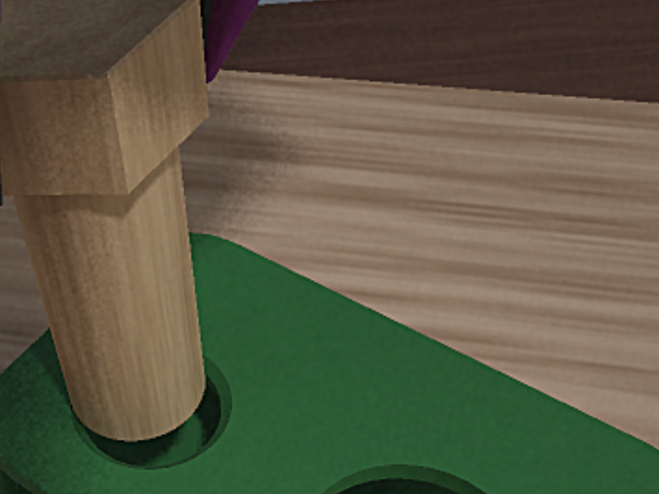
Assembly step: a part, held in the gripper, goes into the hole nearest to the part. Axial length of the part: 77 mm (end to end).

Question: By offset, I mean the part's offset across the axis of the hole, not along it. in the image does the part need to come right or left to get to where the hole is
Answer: right
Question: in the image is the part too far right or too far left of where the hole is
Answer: too far left
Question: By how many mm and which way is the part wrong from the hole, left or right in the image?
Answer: 2.3 mm left
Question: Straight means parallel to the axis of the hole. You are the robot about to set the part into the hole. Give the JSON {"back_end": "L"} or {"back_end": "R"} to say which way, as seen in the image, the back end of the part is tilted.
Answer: {"back_end": "L"}
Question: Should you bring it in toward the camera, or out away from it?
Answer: In toward the camera
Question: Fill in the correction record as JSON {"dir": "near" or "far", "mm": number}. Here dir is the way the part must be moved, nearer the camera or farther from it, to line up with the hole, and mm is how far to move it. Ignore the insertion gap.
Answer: {"dir": "near", "mm": 2.3}
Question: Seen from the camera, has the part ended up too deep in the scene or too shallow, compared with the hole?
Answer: Too deep
